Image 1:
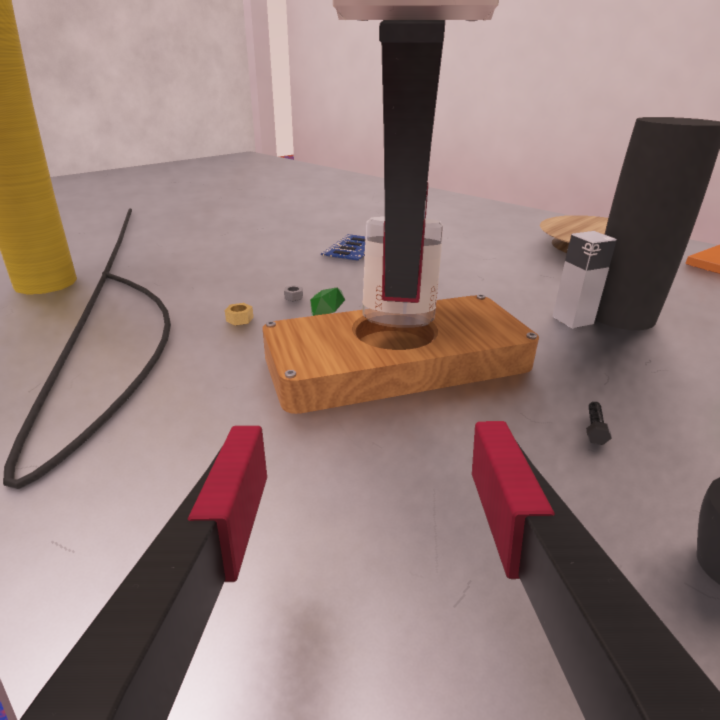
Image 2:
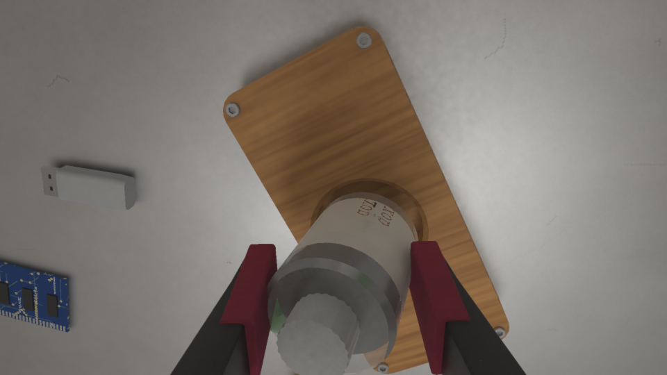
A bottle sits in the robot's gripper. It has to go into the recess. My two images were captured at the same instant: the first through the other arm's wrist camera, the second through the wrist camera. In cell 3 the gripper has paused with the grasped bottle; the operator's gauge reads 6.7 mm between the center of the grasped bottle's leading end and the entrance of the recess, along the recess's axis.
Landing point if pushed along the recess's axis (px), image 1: (397, 328)

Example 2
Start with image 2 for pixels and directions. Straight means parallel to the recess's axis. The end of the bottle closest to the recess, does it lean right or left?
It leans right.
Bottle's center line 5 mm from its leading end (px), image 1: (398, 309)
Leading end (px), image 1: (398, 318)
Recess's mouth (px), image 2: (368, 233)

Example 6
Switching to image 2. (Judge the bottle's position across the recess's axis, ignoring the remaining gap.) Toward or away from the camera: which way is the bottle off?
Toward the camera

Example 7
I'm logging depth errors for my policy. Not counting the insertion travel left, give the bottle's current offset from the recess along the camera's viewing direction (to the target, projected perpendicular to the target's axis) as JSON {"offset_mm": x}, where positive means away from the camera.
{"offset_mm": -1.5}
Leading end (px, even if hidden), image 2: (367, 237)
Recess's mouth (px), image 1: (394, 328)
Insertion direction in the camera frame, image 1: [-0.01, 0.86, 0.51]
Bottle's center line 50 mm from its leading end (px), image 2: (330, 314)

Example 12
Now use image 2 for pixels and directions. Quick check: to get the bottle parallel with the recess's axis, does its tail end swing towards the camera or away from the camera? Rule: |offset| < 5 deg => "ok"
ok

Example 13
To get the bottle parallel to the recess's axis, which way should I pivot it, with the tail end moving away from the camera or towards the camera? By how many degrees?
0 deg
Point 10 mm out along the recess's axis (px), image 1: (395, 313)
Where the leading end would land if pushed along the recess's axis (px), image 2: (368, 230)
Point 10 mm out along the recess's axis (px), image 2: (367, 244)
